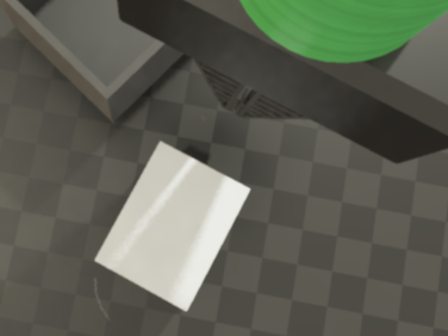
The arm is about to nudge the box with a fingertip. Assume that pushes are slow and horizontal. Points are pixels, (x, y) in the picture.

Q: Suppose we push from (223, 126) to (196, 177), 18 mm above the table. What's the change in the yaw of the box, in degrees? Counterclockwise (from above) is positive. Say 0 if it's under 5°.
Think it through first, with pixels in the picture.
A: In the picture, it goes mostly down.
The center of mass is at (171, 225).
The push's line passes through the center of mass.
Pushing down, through the center of mass, slides it with almost no turn.
Answer: 0
